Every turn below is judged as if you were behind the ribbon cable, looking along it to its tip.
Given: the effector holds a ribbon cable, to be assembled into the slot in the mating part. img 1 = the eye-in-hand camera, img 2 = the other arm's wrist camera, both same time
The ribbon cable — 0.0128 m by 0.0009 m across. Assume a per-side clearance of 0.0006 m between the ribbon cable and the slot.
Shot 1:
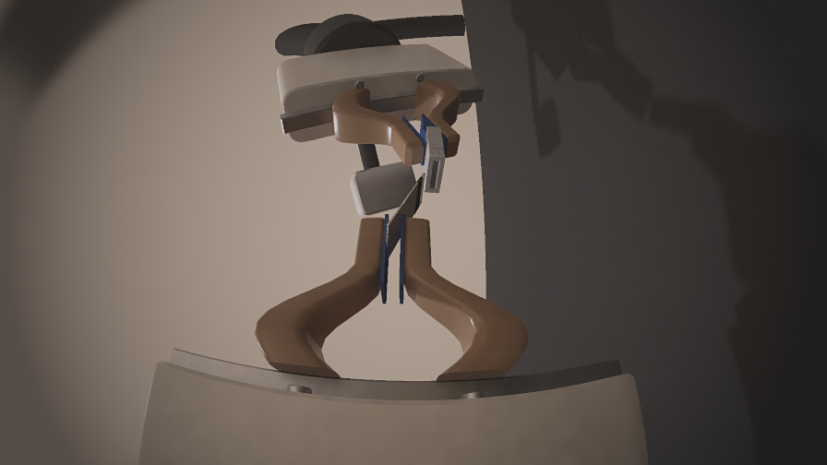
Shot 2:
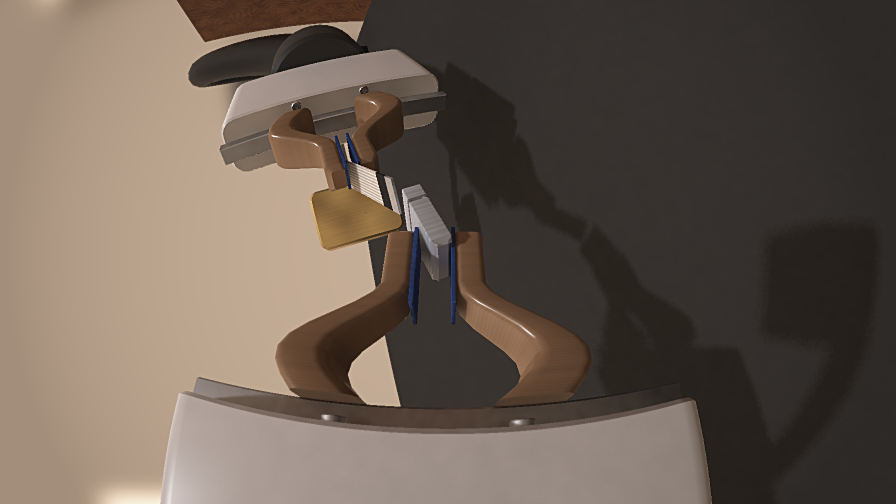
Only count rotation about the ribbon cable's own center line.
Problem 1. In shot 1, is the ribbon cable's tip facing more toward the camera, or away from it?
Away
